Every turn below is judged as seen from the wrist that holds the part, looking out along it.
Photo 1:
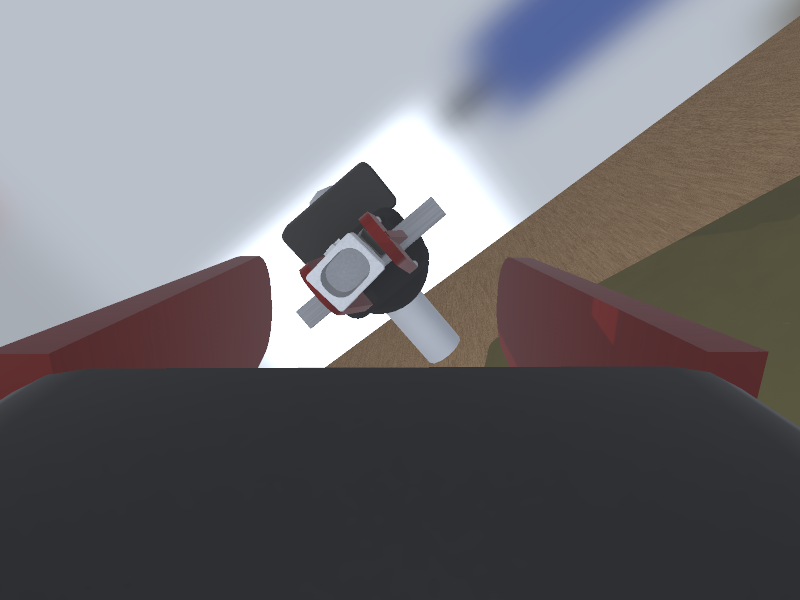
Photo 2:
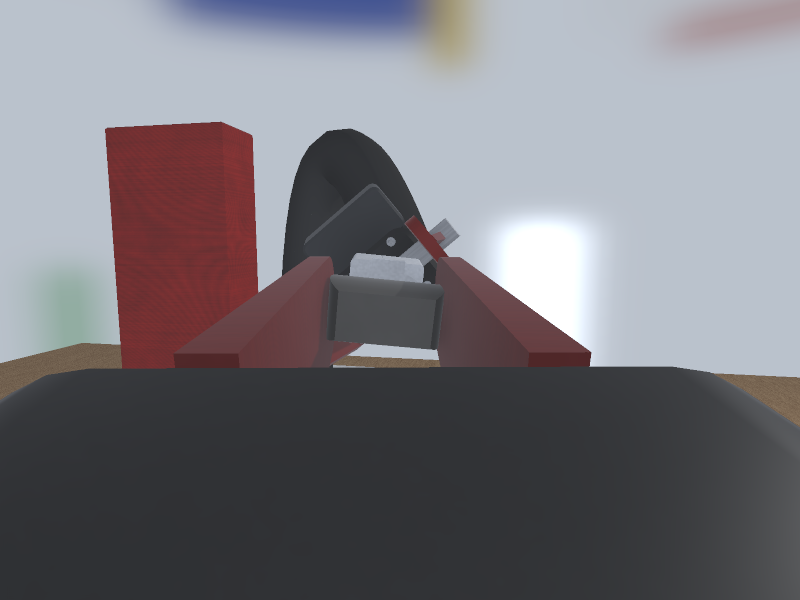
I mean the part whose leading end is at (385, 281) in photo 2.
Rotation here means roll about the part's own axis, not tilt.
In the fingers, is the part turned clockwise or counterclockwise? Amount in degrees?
clockwise, 6°

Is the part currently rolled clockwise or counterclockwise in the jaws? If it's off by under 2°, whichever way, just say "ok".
clockwise

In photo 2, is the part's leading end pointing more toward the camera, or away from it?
away
